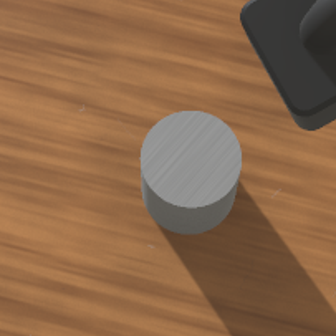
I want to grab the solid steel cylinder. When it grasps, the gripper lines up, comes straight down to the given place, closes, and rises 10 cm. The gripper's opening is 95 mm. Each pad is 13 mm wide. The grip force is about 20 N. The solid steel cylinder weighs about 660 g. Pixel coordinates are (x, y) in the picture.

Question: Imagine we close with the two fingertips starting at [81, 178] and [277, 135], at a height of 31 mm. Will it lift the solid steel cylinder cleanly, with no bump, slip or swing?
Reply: Yes.
